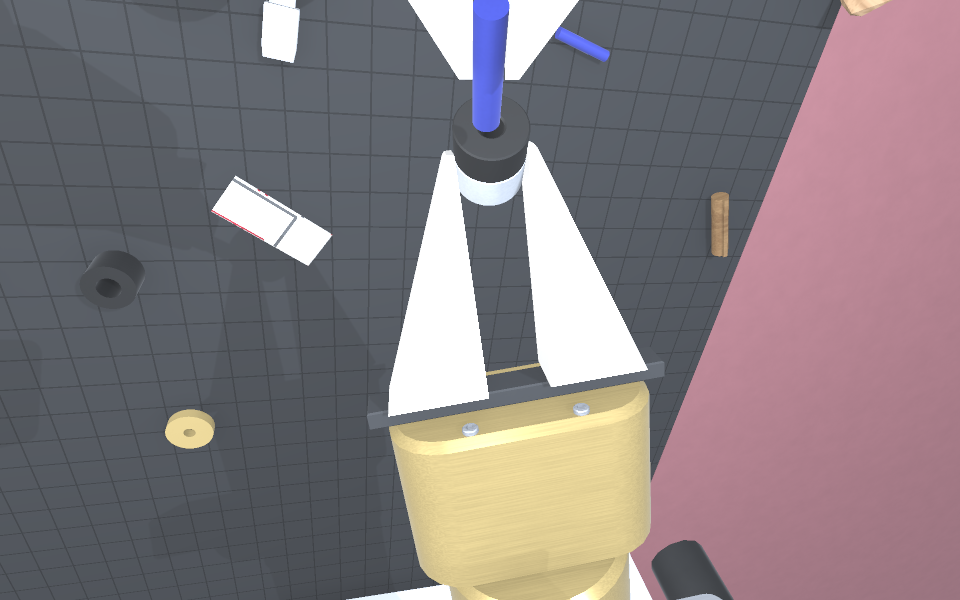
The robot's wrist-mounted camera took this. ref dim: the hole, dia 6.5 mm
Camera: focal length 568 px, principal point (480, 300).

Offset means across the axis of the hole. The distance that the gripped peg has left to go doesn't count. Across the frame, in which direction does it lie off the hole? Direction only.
left

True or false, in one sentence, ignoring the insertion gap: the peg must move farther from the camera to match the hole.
True, it must move farther from the camera.

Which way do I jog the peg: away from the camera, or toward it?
away

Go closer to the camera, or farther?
Farther.
